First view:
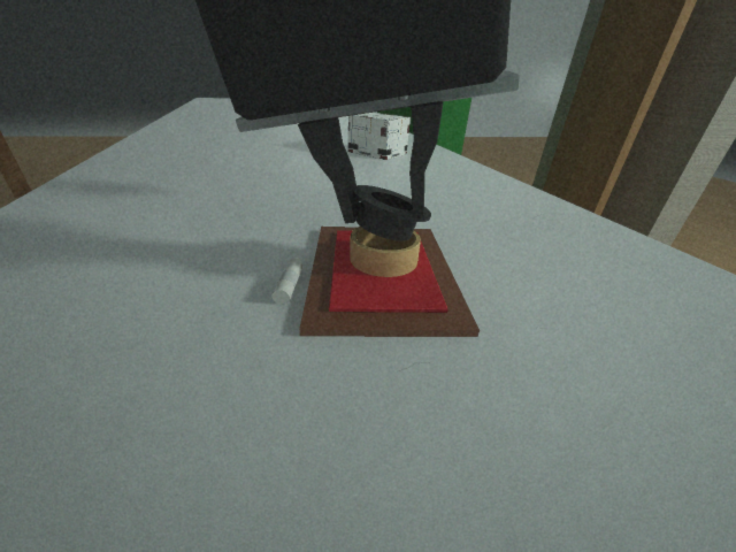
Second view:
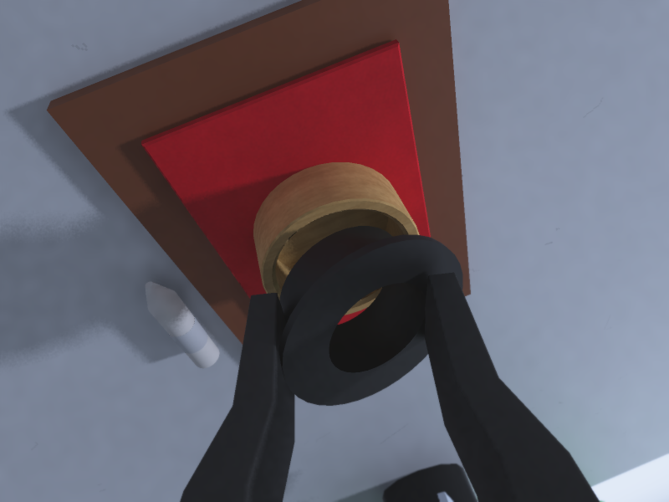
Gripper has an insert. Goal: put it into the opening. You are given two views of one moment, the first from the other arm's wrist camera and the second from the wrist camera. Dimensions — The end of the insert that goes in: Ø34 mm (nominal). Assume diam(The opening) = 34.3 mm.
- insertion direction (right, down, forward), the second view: [-0.25, -0.67, 0.70]
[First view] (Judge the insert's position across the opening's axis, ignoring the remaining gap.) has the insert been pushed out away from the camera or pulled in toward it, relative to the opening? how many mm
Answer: pulled in toward the camera, 1 mm
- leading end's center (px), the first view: [383, 227]
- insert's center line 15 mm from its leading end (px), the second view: [376, 326]
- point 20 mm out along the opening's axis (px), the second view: [367, 328]
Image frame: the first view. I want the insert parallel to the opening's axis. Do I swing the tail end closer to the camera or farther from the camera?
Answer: closer
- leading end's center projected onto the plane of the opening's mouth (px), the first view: [382, 236]
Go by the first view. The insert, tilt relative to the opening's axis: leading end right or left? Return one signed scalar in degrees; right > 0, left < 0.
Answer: -14
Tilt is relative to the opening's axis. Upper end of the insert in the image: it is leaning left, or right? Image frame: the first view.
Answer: right
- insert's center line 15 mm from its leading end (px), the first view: [392, 202]
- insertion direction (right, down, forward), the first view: [-0.05, 0.85, 0.53]
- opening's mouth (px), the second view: [343, 266]
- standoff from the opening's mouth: 6 mm
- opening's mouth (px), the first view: [385, 235]
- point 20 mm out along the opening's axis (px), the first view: [388, 203]
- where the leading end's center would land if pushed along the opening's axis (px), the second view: [337, 269]
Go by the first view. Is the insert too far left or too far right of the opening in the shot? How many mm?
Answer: Left, 2 mm
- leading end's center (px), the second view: [344, 286]
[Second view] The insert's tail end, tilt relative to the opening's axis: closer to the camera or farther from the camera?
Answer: closer
